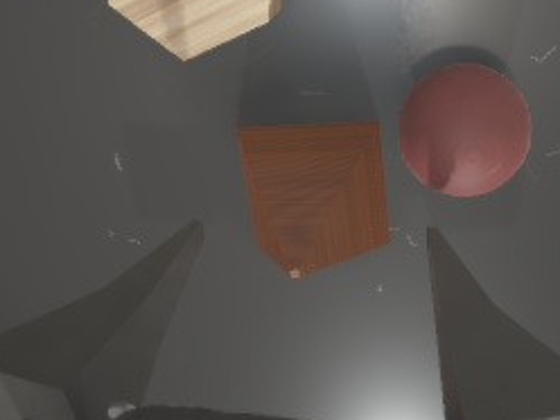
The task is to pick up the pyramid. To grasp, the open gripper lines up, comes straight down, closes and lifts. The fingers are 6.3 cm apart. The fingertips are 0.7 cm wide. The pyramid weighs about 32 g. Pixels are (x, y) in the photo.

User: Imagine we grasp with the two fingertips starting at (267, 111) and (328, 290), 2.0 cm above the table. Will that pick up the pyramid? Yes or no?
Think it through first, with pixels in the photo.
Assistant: Way in: clear.
The fingers overlap it by 2.8 cm from their tips.
Width at the pads: 2.9 cm
Once gripped, the pads press on it about 25° from head-on.
Weight: about 32 g
Center of mass: (310, 207), 0.1 cm horizontally from the middle of where it's gripped
The pads can hold that.
Answer: Yes
